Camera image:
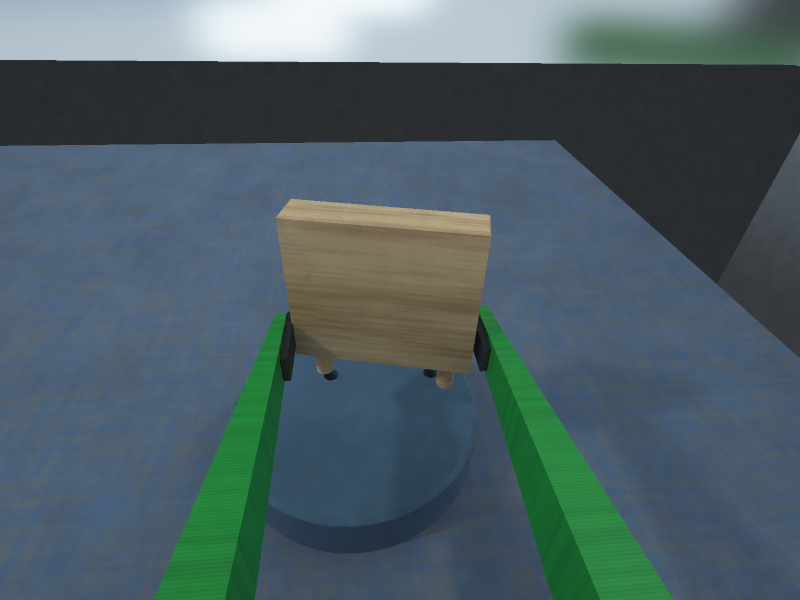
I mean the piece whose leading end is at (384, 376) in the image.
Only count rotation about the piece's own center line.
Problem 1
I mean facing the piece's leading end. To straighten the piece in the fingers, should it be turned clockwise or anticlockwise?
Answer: clockwise
